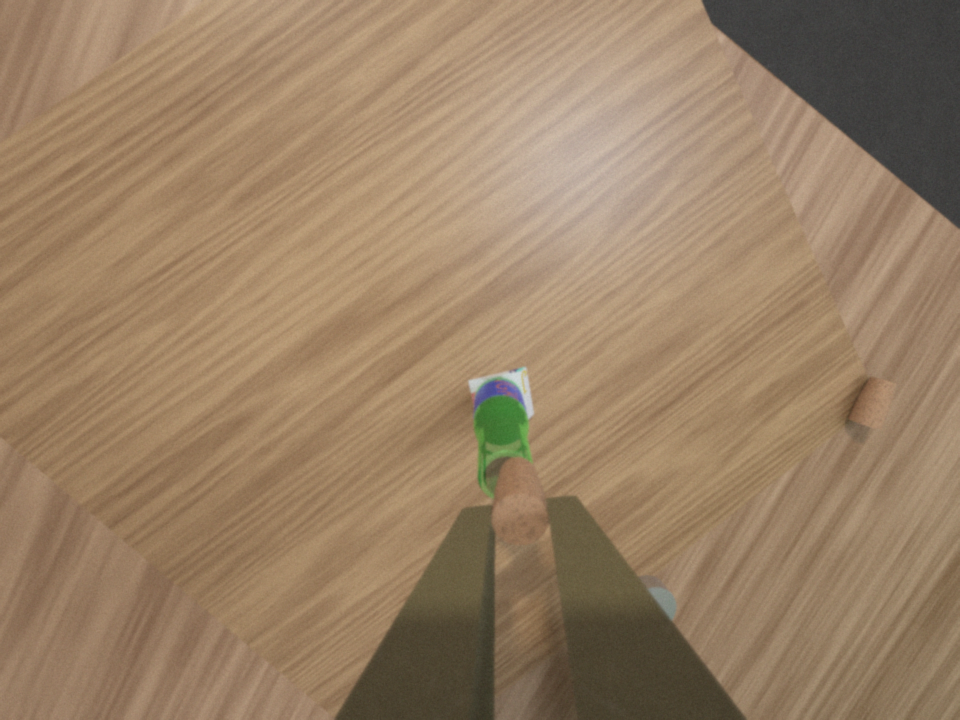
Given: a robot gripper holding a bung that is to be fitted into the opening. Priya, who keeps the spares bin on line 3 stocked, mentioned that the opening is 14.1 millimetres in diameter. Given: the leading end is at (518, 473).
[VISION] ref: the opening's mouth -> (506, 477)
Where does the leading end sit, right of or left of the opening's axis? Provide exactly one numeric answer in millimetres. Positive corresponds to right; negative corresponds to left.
4
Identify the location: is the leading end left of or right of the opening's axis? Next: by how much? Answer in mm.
4 mm right
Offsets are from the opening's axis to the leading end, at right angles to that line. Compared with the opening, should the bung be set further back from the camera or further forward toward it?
Further back
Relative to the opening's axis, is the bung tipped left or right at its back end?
left
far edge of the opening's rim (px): (508, 497)
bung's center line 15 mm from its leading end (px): (519, 500)
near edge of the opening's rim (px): (503, 456)
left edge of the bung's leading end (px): (500, 475)
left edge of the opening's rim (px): (483, 479)
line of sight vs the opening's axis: 30 deg
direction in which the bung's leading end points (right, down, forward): [0.04, -0.23, 0.97]
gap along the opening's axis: 2 mm
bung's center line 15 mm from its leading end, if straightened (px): (522, 501)
